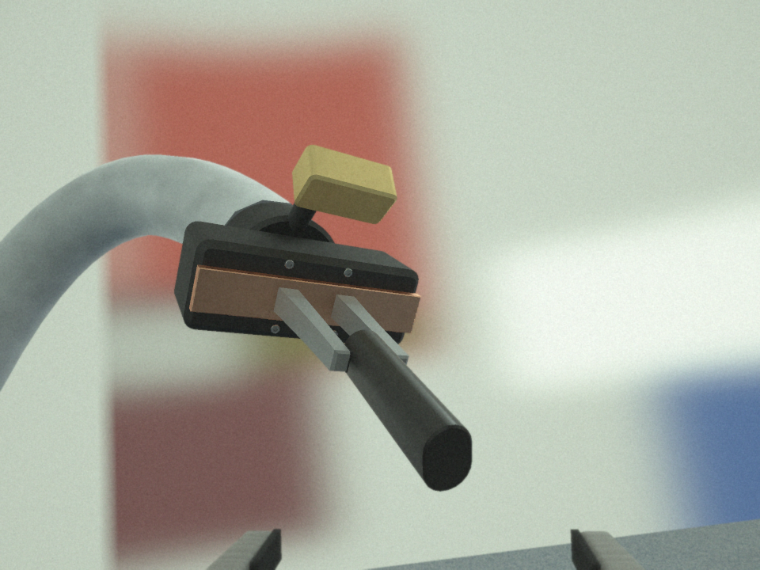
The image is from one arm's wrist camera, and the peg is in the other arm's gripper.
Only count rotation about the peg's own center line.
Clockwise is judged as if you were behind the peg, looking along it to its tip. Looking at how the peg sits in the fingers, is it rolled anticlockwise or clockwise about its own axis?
clockwise
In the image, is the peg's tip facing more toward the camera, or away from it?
toward
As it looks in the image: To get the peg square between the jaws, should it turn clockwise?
yes
